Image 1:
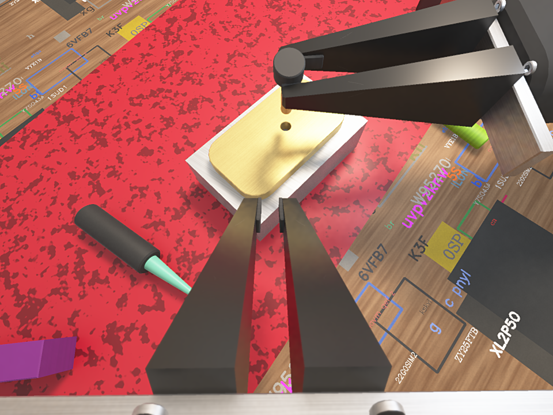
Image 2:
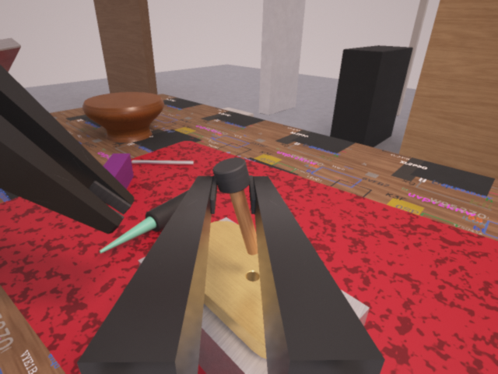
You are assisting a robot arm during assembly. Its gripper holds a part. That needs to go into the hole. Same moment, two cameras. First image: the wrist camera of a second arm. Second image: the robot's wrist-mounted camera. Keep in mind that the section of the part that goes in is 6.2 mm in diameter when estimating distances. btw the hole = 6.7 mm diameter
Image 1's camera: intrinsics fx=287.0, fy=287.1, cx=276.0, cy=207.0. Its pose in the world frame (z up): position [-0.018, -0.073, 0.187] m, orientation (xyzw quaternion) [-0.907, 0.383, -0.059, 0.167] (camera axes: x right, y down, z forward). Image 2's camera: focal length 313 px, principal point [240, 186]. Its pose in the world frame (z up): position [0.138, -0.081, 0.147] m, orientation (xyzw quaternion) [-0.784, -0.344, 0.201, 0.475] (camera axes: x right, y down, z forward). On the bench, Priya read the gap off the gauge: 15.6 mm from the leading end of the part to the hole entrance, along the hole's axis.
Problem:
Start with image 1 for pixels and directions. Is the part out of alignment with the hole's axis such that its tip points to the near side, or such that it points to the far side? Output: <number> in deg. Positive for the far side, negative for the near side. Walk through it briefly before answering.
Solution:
If it were straight, the part would be seen about 39° from end-on
It's seen about 25° from end-on
Its rear end leans 39 - 25 = 14° to the near side, so its tip points to the far side
=> +14

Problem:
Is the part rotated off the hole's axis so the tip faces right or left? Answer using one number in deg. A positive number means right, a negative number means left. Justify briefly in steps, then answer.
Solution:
Tip at [286, 109]
30 mm back along its center line: [288, 80]
If it were straight, that would be at [286, 65]
The difference has a component of 1.4 px right
At about 2.17 px/mm, that's 1.4 / 2.17 = 0.6 mm
Its rear end leans asin(0.6 / 30) = 1° that way, so its tip points left
=> -1
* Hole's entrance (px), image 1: [285, 126]
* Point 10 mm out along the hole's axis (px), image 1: [285, 115]
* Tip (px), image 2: [253, 250]
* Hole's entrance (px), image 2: [252, 275]
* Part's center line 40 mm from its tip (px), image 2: [231, 173]
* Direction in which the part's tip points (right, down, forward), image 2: [0.24, 0.86, 0.46]
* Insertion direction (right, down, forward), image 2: [-0.01, 0.88, 0.47]
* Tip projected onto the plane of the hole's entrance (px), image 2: [252, 276]
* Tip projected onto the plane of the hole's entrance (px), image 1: [285, 126]
